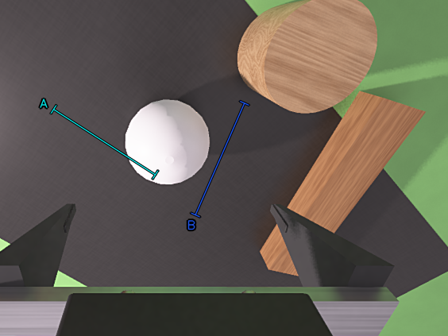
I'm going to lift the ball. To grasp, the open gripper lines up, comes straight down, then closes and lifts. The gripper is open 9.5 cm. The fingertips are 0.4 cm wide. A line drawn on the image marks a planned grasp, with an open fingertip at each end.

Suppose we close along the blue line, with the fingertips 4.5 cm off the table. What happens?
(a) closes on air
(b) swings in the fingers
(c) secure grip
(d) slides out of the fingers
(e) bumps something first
a
